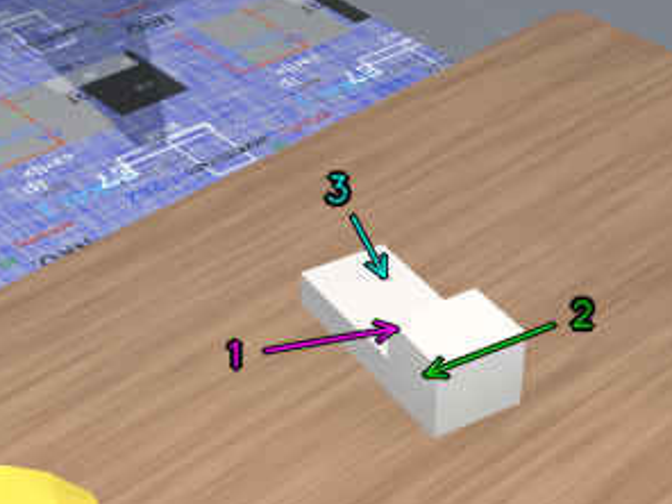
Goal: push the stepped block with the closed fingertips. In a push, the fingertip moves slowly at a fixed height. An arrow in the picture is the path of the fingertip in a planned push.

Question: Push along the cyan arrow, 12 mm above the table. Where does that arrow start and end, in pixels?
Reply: From [352, 216] to [384, 276]

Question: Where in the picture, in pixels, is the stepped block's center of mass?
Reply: [420, 338]

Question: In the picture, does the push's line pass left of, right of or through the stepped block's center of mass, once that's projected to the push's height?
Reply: Through it

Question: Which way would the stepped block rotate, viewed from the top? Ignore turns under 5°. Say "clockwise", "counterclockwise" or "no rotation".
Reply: no rotation
